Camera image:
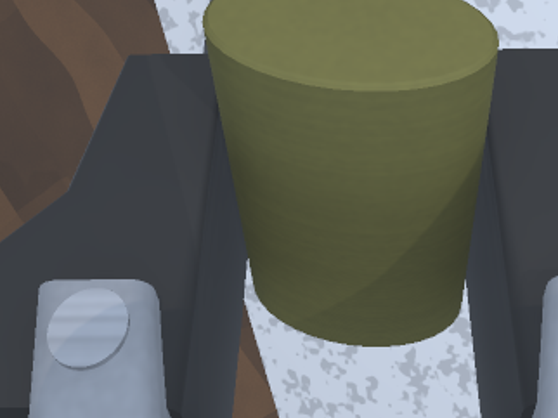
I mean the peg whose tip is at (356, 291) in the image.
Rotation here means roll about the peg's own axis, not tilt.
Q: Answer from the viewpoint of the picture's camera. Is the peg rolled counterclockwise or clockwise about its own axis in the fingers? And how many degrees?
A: Clockwise, 8.9 deg
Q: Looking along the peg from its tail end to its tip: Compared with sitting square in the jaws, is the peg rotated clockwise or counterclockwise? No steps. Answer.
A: Clockwise
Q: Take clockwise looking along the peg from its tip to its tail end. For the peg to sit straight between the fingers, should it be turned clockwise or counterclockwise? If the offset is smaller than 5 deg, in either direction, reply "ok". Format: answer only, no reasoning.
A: Clockwise
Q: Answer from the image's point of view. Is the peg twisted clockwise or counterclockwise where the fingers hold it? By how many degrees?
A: Clockwise, 8.9 deg
